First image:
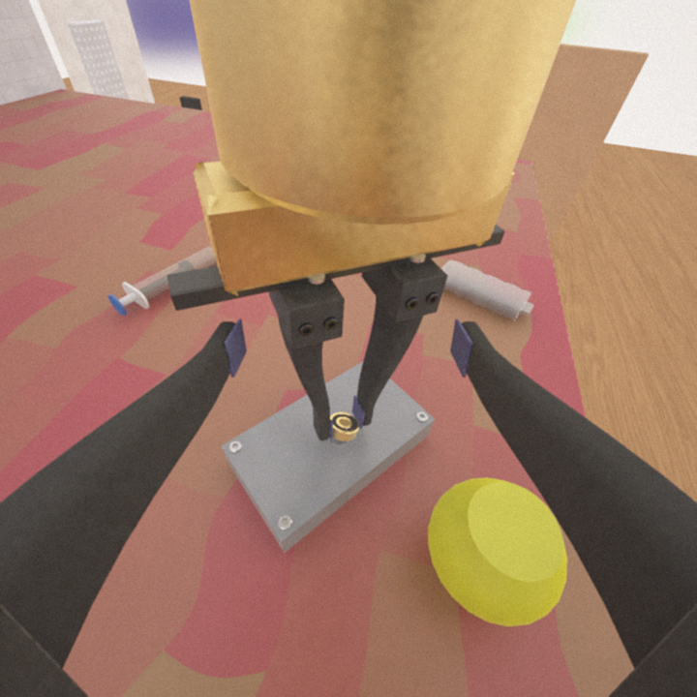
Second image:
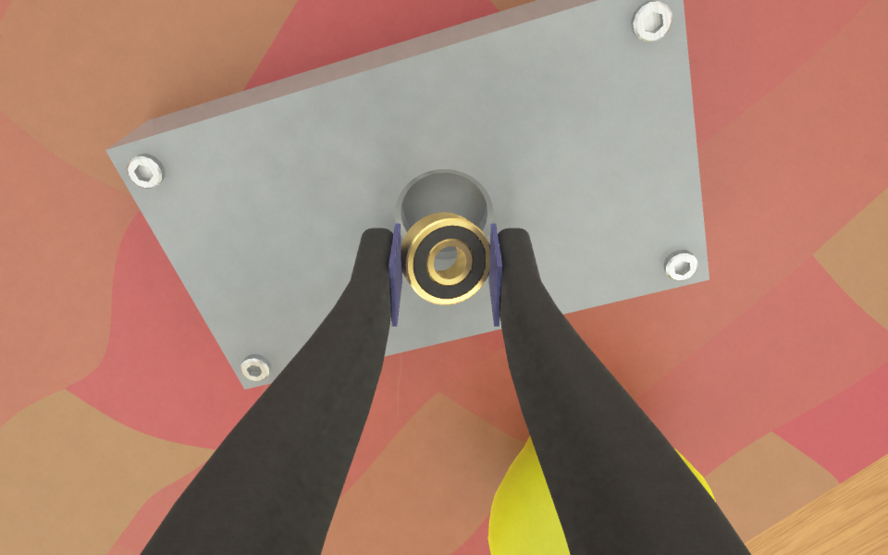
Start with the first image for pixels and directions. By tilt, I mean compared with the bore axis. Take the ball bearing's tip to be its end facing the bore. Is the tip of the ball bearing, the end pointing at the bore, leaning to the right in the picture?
No
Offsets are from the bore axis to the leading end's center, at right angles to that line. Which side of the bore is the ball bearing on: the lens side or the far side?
the lens side
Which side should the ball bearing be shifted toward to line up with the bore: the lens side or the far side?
the far side
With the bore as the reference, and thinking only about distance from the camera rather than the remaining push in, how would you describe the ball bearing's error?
Closer to the camera than the target
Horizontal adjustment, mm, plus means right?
-1.7 mm
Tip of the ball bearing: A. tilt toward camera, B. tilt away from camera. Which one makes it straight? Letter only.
B
